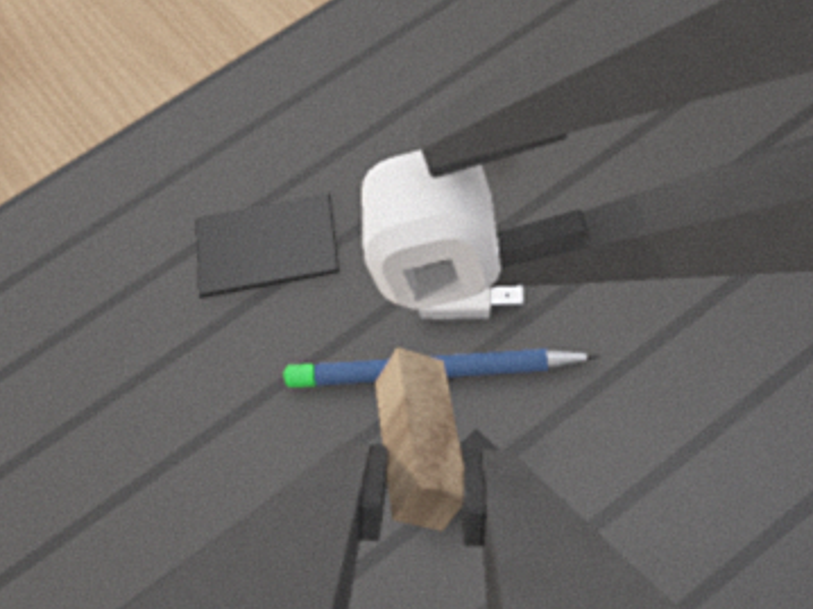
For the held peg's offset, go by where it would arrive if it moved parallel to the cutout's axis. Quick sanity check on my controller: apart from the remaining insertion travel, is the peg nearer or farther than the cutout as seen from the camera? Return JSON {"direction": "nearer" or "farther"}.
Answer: {"direction": "farther"}
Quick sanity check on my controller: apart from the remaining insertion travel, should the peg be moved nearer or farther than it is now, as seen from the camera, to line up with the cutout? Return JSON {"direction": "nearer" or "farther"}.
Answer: {"direction": "nearer"}
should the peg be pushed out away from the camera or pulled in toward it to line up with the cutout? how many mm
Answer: pulled in toward the camera, 2.9 mm
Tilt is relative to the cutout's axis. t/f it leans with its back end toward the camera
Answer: true
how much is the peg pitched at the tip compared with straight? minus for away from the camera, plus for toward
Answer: -10°
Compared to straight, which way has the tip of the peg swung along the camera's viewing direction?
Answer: Away from the camera
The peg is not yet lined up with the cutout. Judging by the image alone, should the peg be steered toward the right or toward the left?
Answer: Toward the right
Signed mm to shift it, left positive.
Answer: -4.4 mm
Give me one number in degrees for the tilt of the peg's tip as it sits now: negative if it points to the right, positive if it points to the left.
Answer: +4°
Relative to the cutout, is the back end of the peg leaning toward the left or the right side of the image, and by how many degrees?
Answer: Toward the right side, 4 degrees
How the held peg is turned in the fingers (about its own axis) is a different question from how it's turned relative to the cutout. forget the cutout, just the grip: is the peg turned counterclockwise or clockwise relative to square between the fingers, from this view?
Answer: clockwise
